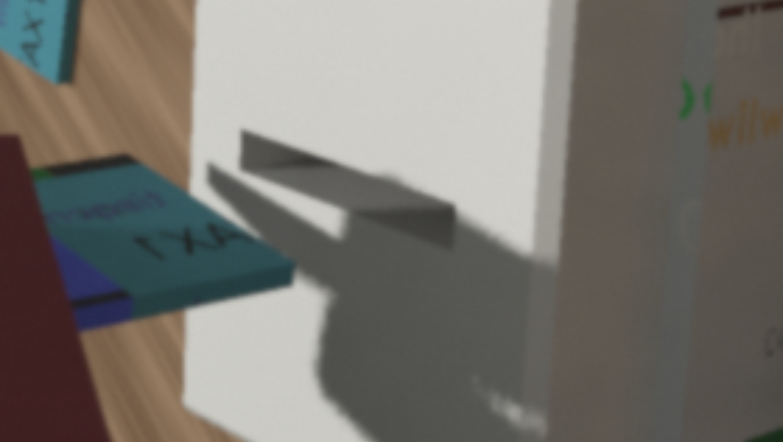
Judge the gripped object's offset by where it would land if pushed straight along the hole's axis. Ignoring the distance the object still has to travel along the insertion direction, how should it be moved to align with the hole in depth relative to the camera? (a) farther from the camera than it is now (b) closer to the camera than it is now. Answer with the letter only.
b

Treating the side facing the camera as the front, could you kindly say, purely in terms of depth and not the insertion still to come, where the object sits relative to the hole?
Behind it

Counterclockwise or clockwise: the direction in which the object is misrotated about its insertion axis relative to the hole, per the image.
clockwise
